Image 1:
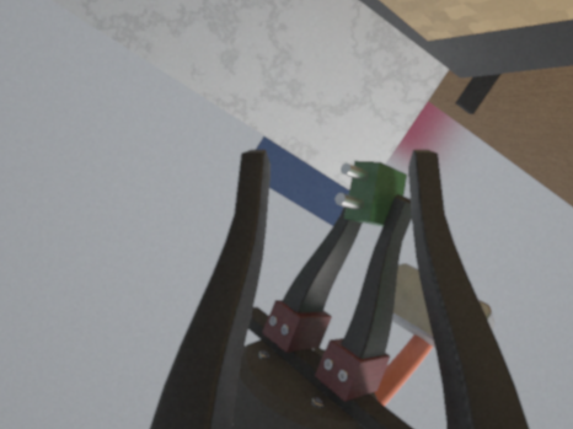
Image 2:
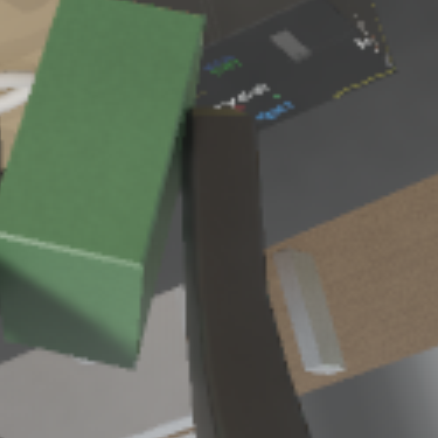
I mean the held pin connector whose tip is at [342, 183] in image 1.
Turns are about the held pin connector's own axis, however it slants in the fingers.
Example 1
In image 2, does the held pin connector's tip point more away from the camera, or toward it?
Away
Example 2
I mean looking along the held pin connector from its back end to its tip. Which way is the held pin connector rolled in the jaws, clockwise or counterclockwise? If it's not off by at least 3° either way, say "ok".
Clockwise
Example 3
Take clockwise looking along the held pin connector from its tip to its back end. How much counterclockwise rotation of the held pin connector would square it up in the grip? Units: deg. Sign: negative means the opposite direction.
-13.9
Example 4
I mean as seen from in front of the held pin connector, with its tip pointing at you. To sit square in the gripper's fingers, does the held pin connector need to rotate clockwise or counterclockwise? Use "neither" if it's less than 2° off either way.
Clockwise
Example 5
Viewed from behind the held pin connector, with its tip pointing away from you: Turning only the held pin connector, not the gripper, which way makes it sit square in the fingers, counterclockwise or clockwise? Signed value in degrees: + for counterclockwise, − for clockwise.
13.9
